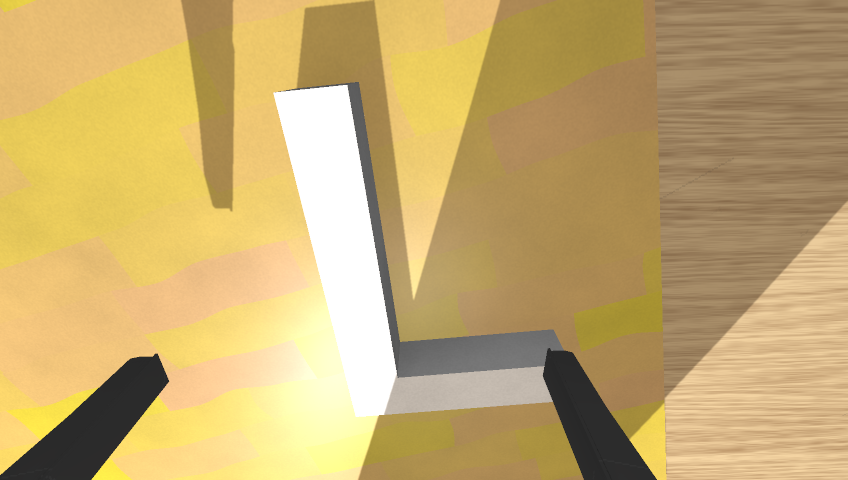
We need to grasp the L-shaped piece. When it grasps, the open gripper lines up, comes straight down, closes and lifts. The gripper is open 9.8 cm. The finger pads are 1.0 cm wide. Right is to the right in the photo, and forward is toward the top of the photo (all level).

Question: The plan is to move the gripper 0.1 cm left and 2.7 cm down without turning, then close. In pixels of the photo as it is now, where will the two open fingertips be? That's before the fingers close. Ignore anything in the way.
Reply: (214, 306) and (517, 302)

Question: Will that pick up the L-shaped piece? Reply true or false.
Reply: true

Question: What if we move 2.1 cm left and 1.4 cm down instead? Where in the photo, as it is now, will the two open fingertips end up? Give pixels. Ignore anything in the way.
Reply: (122, 331) and (458, 326)
